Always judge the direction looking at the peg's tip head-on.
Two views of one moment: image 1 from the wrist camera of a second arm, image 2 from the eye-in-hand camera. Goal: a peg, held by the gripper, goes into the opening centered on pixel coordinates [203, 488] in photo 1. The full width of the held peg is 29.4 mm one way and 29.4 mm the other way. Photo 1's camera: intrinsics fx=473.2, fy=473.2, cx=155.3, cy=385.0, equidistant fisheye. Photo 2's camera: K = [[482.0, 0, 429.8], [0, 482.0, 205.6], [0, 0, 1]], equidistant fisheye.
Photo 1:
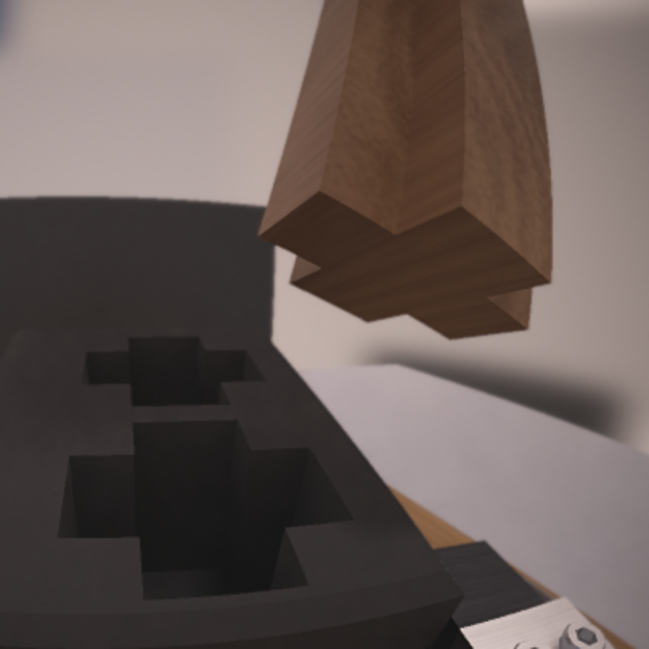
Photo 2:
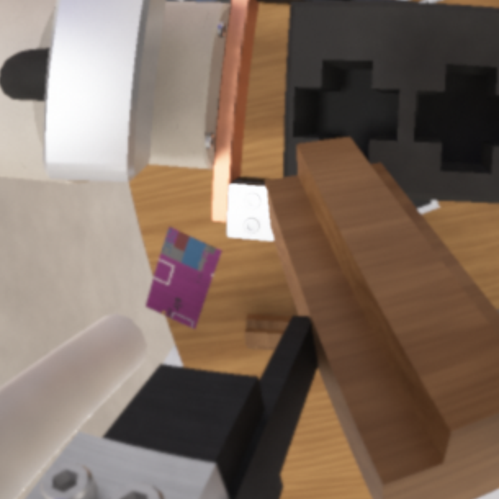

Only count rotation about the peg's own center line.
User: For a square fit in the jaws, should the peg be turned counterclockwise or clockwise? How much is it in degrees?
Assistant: Clockwise, 5°
